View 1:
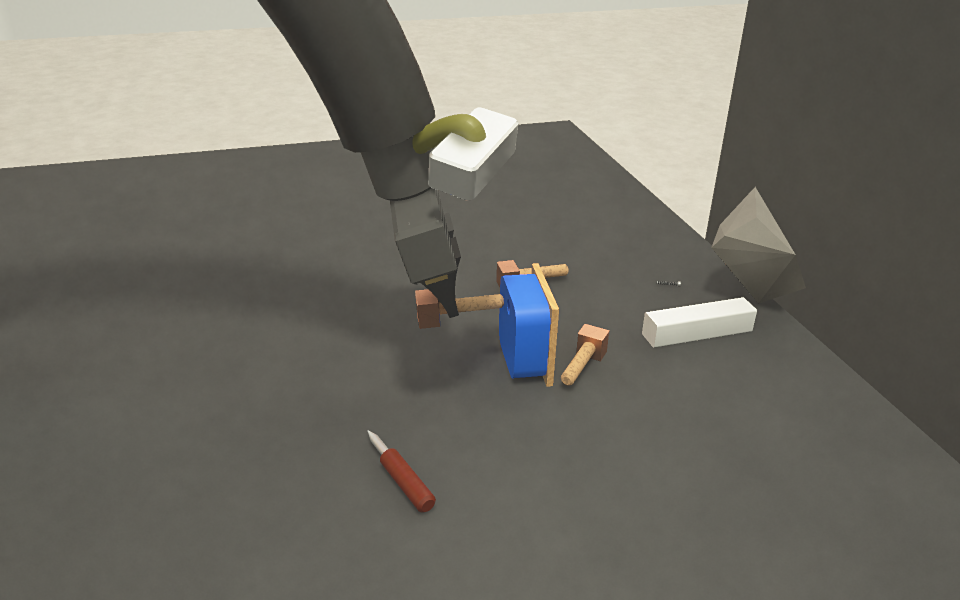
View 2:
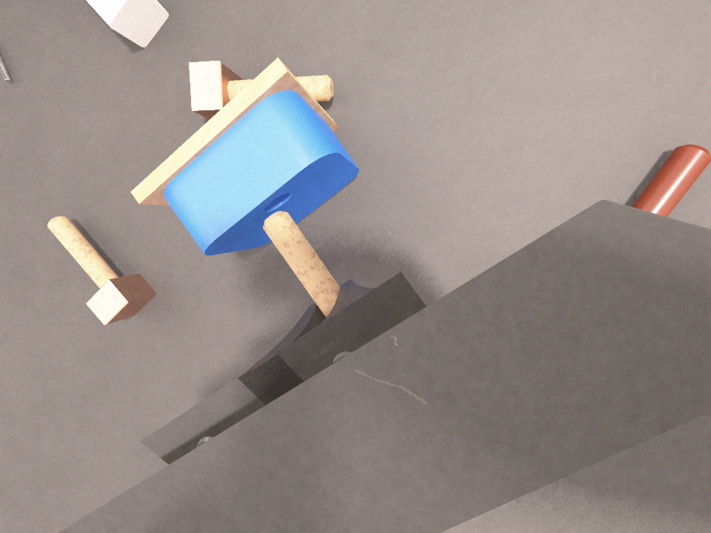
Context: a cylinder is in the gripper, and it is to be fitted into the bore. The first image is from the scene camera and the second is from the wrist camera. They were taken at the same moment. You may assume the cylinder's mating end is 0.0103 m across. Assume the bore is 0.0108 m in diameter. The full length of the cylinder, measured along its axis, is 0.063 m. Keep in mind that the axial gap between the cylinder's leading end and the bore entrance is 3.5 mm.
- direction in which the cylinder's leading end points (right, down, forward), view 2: [-0.56, -0.82, -0.08]
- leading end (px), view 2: (272, 216)
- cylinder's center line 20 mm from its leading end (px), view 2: (305, 263)
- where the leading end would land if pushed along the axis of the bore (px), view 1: (507, 300)
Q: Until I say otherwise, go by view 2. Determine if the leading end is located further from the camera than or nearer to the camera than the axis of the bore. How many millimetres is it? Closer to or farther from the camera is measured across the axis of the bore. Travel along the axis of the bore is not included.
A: nearer, 2.2 mm
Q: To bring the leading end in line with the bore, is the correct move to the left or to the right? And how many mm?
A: right, 4.3 mm
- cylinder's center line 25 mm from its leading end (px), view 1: (469, 304)
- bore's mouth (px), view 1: (508, 306)
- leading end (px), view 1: (503, 300)
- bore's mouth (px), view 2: (277, 202)
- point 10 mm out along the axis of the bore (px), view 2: (294, 225)
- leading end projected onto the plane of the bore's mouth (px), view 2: (266, 208)
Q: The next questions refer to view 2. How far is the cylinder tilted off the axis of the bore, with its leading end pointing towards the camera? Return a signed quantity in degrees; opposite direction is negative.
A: 3
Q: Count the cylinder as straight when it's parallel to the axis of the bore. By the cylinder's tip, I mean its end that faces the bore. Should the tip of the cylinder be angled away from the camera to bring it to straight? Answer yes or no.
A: yes
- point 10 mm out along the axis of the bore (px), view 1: (495, 307)
